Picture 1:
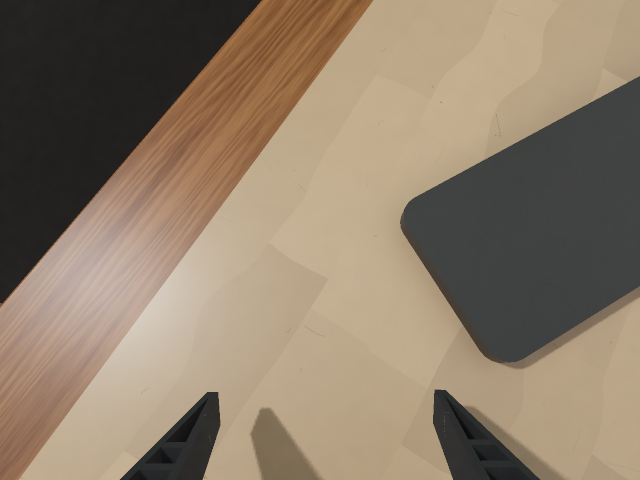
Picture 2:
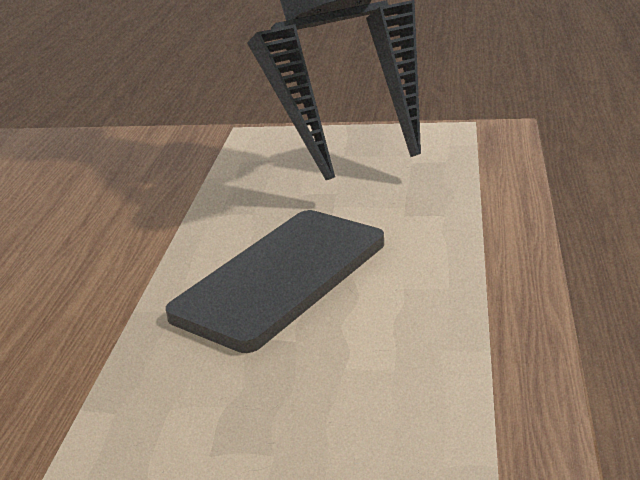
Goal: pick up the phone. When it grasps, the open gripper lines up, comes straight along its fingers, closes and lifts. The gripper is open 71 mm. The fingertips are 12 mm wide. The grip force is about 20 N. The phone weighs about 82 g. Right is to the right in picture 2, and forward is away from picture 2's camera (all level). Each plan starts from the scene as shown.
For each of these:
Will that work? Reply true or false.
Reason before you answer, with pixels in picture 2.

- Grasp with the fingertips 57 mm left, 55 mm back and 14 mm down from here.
Open fingertips: (255, 235) and (343, 209)
Their height above the table: 7 mm
Way in: clear.
The fingers overlap it by 5 mm from their tips.
They meet a corner or a slope.
That's too steep for friction to hold.
Answer: false

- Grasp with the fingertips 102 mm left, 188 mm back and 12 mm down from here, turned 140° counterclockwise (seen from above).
Open fingertips: (167, 325) and (278, 335)
Their height above the table: 9 mm
Way in: clear.
The fingers overlap it by 4 mm from their tips.
They meet a corner or a slope.
That's too steep for friction to hold.
Answer: false
